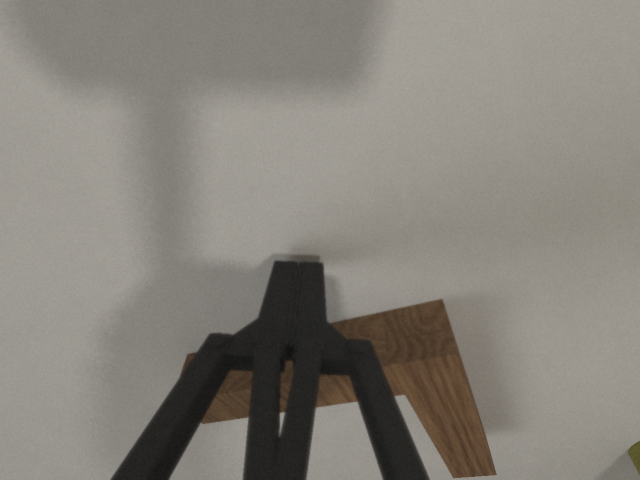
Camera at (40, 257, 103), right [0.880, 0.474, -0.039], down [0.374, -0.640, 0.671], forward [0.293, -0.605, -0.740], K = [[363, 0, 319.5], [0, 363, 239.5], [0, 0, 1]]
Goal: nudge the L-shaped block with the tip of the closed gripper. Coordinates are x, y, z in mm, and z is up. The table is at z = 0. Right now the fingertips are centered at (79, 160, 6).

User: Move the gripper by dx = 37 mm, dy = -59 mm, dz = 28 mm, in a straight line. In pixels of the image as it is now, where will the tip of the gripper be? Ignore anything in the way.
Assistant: (310, 417)

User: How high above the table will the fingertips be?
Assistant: 34 mm

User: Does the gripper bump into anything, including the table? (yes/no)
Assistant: yes

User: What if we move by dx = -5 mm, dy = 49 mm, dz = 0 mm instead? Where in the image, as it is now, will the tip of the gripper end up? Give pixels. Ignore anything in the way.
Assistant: (354, 170)

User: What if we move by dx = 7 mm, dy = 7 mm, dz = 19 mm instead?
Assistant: (322, 304)
